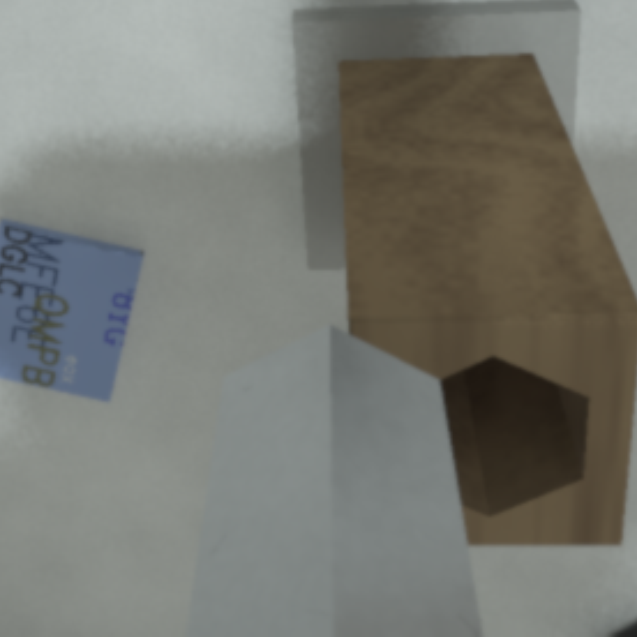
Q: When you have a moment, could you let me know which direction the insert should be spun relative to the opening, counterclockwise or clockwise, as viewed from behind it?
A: Counterclockwise

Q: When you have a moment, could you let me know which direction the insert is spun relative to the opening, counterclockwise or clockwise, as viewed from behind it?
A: Clockwise

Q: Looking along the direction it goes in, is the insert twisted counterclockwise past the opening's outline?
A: No.

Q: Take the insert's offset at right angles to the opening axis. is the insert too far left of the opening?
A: yes

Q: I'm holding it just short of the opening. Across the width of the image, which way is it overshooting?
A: To the left.

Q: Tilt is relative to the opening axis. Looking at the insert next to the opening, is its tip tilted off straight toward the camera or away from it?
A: Its tip is tilted off away from the camera.

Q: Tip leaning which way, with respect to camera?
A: Away from the camera.

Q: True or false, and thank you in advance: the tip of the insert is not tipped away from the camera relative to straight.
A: False

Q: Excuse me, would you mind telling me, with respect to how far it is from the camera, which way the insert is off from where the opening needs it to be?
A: Too near the camera

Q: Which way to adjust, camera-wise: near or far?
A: Far.
